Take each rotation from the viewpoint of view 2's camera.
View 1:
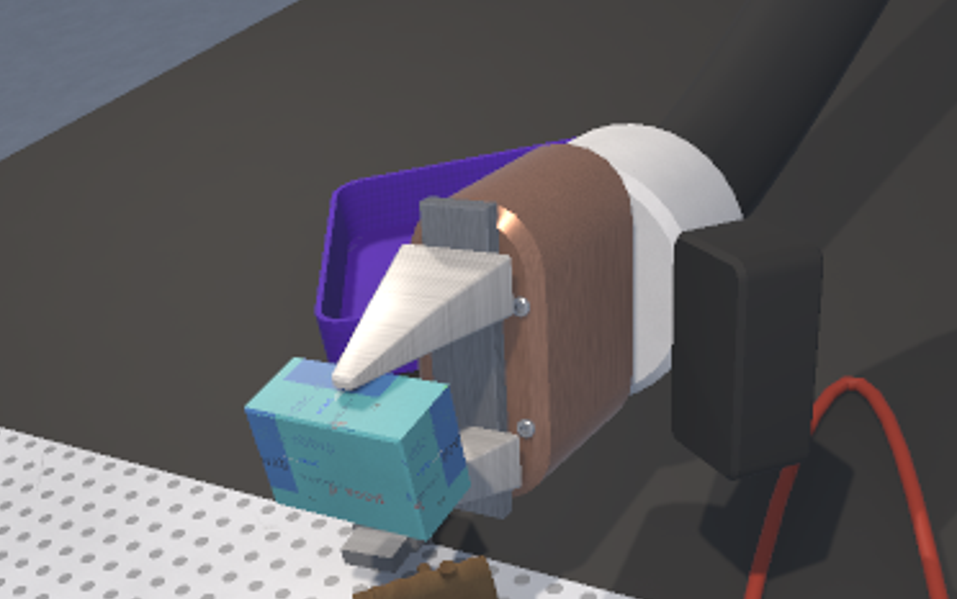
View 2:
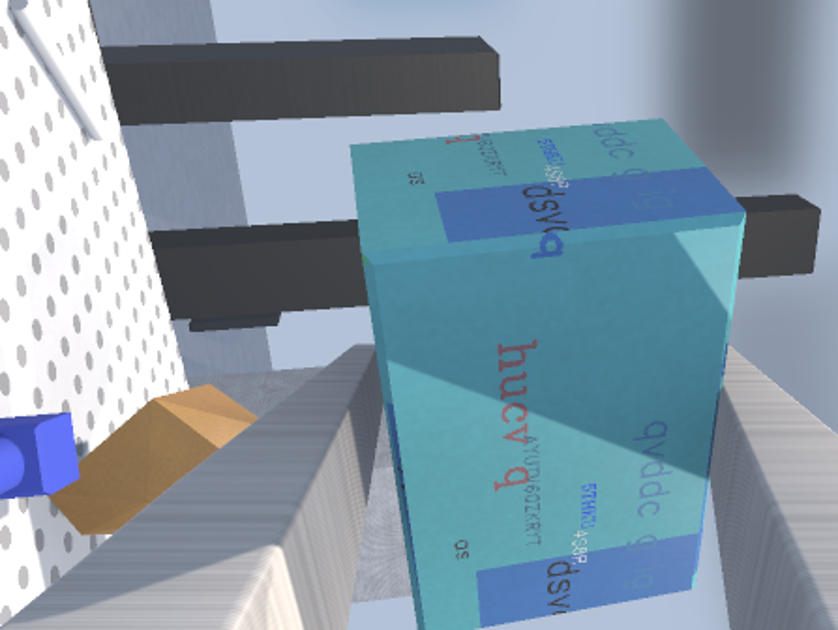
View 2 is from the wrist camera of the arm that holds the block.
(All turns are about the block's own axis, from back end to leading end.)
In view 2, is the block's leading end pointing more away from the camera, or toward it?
Away
